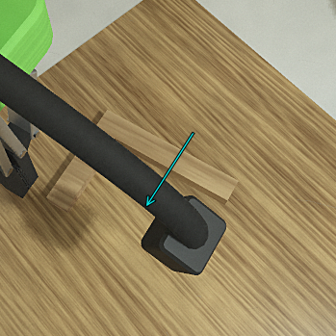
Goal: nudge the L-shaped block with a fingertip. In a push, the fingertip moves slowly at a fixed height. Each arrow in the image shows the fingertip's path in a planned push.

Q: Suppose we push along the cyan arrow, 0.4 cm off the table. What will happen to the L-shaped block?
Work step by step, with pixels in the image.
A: The push goes from [193, 133] to [147, 204].
In the image, it goes mostly down.
The center of mass is at [134, 161].
The push's line passes right of the center of mass.
Pushing down, right of the center of mass, turns it clockwise.
Answer: It slides, and turns clockwise by about 45° (seen from above).
